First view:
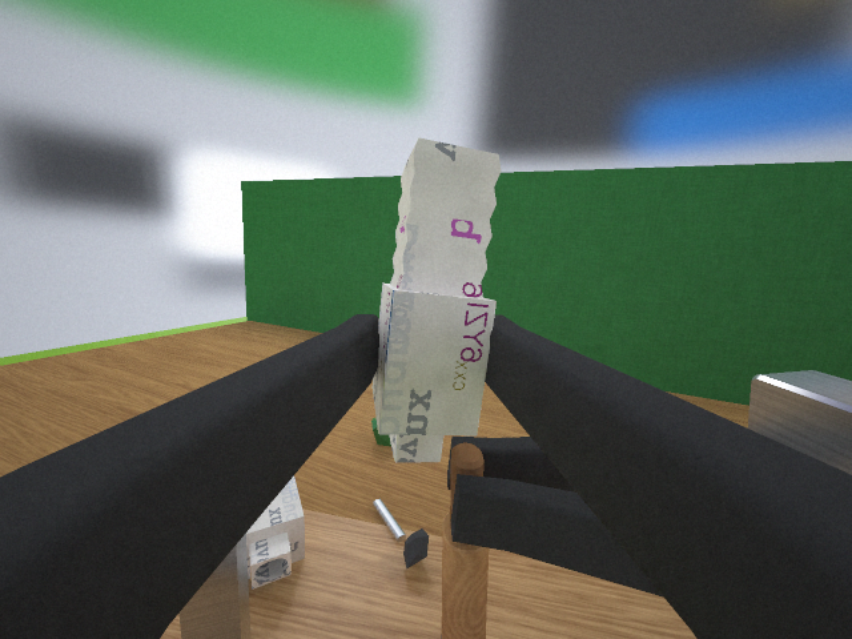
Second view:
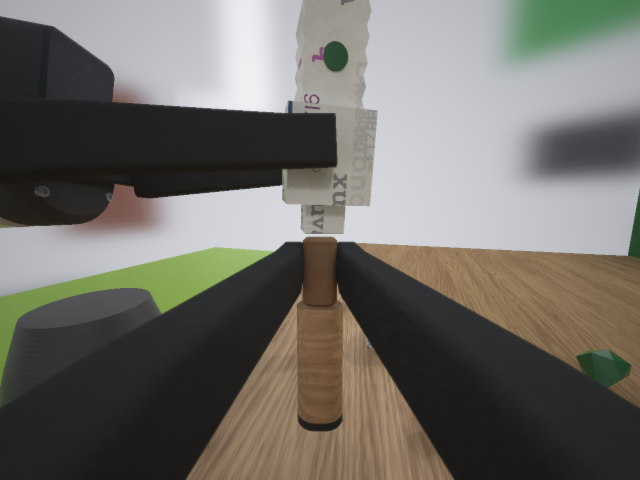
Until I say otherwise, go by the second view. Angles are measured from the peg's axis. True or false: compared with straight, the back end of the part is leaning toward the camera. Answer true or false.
true
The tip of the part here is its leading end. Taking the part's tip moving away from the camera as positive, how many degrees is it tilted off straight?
7°
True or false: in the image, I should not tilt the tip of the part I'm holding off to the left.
True
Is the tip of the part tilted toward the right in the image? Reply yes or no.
no
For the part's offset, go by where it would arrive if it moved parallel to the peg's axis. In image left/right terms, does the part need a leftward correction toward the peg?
Yes
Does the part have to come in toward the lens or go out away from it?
in
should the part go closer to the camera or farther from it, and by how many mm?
closer to the camera, 19.4 mm
